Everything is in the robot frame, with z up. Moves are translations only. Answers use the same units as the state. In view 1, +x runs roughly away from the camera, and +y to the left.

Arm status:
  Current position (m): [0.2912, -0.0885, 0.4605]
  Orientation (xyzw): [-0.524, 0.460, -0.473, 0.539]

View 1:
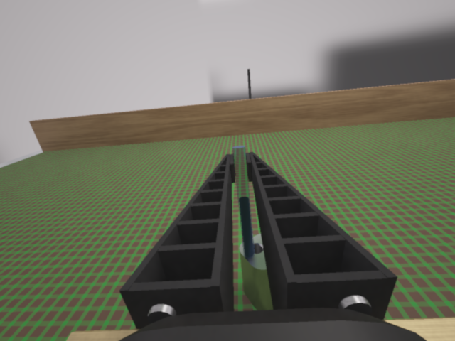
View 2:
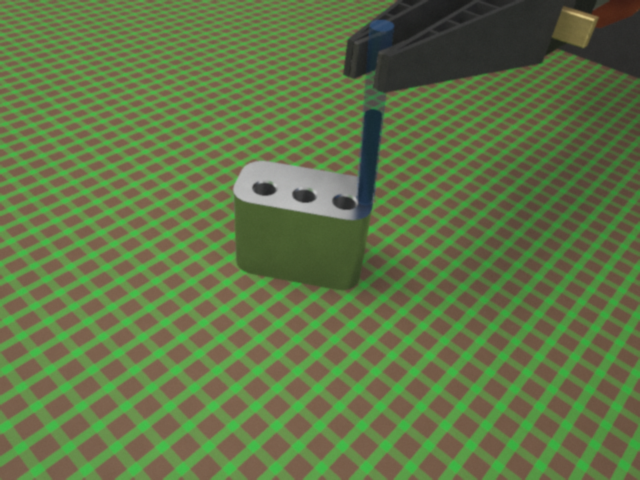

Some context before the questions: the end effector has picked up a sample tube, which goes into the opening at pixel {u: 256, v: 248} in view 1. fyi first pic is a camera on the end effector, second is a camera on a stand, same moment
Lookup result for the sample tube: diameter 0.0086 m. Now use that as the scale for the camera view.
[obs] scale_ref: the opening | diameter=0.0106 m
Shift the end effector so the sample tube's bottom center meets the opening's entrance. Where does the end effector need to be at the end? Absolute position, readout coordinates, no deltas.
[0.2995, -0.0935, 0.4599]
